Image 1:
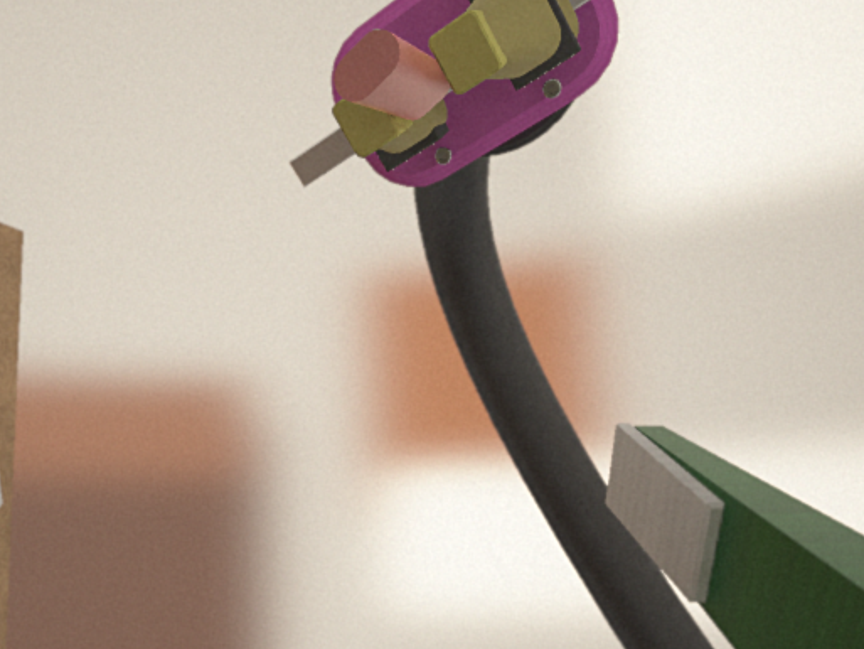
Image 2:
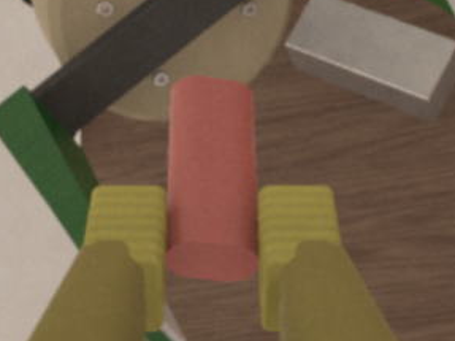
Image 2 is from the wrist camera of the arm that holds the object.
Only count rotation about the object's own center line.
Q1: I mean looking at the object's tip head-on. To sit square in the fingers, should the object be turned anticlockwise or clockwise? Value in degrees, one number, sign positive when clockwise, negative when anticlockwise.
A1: 10
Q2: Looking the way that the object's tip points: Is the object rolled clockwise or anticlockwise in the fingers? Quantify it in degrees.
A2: 10° clockwise
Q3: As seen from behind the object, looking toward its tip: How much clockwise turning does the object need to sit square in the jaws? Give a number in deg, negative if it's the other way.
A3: -10
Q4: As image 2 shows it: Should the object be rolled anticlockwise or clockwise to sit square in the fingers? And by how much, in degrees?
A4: 10° anticlockwise
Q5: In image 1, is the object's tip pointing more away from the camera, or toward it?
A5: toward
